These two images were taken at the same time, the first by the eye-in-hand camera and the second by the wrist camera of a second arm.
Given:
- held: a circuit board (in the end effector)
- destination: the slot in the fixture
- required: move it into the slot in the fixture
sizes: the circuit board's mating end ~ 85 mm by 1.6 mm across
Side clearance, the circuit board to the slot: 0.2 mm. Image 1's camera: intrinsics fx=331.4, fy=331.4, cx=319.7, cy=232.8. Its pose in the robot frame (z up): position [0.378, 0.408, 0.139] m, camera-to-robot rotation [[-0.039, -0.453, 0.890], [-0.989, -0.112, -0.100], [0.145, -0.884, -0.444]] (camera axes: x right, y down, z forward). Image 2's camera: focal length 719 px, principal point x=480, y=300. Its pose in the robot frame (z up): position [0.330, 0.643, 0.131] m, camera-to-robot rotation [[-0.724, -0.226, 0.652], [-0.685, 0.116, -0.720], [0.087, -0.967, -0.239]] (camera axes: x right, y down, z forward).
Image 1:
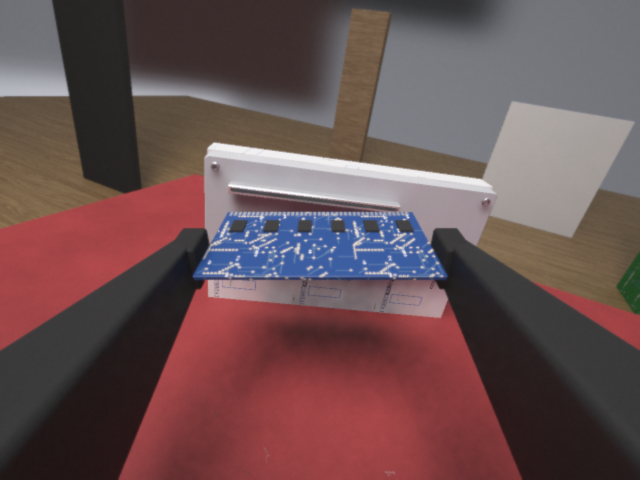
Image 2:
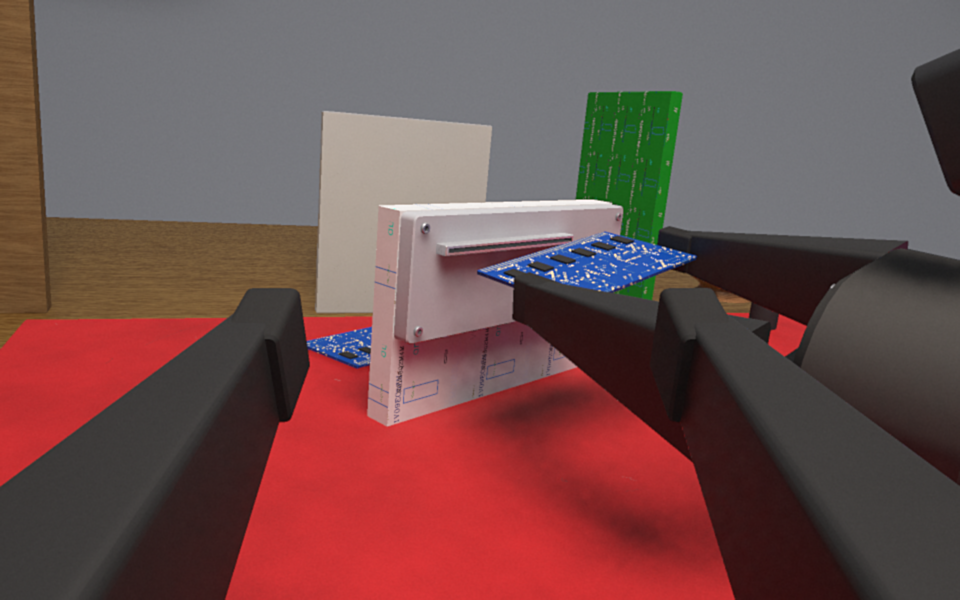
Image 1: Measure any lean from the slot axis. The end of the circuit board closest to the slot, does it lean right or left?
It leans right.
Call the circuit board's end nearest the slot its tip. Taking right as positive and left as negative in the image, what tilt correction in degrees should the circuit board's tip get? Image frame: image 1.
-2°
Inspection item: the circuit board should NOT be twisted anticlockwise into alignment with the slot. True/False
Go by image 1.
True
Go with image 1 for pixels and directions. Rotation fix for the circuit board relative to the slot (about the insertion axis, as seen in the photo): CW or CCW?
CW
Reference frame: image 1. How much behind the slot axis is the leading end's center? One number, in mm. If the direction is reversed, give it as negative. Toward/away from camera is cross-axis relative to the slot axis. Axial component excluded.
0
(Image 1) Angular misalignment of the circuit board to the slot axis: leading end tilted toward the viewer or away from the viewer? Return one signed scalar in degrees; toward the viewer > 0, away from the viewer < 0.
+3
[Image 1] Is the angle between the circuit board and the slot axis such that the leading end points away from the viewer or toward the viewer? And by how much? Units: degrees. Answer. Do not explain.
3 degrees toward
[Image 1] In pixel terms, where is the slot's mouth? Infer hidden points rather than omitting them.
x=316, y=200
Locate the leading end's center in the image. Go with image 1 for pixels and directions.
x=320, y=213
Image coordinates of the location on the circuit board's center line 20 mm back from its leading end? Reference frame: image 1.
x=320, y=235
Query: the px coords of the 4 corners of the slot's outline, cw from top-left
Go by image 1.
x=234, y=188, x=394, y=208, x=393, y=211, x=234, y=191
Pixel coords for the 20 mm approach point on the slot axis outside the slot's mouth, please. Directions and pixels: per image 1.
x=317, y=216
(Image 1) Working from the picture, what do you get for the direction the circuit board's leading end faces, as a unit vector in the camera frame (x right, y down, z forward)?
[0.00, -0.50, 0.87]
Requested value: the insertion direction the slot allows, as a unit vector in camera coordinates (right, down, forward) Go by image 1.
[-0.04, -0.45, 0.89]
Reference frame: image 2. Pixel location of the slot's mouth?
x=516, y=244
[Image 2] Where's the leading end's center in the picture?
x=546, y=250
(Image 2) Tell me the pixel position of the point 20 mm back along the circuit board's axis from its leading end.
x=582, y=262
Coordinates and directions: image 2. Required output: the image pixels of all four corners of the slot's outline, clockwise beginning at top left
x=451, y=248, x=570, y=237, x=569, y=241, x=451, y=253
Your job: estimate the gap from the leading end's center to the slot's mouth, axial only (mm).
16
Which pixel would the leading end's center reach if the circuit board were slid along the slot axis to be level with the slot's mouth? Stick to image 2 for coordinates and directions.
x=518, y=244
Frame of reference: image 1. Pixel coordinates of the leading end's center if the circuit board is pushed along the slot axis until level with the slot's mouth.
x=318, y=200
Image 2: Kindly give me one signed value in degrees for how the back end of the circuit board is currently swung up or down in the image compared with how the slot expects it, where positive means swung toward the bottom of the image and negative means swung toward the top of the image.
+3°
